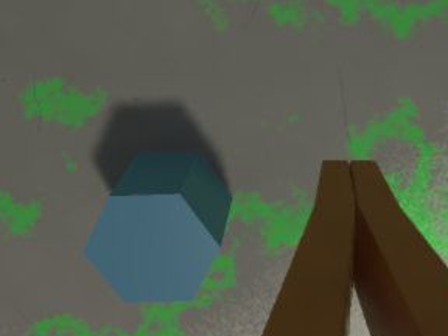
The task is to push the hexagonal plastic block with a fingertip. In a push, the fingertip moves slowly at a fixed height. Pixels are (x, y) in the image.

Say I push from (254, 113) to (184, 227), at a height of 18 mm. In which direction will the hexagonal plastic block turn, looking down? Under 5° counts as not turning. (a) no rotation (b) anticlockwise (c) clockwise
c
